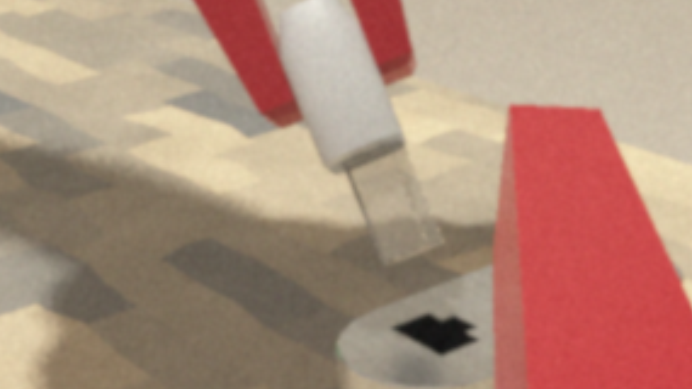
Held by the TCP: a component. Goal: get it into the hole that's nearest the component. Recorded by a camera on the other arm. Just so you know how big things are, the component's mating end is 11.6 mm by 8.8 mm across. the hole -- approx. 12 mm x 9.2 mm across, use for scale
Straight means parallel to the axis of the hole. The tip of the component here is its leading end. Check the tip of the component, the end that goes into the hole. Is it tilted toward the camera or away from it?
Toward the camera
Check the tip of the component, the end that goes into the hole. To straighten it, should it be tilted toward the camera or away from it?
Away from it
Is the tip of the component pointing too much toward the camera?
Yes
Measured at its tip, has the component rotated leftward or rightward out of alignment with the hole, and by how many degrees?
Rightward, 17.7°
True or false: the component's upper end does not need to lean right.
false
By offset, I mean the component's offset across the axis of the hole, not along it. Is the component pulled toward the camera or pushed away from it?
pushed
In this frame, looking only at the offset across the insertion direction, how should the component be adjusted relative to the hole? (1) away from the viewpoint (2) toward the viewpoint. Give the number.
2
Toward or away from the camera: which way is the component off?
Away from the camera
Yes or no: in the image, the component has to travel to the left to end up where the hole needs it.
No
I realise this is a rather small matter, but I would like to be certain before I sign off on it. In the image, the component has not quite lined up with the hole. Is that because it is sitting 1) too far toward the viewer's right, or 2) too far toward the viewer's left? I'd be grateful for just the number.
2
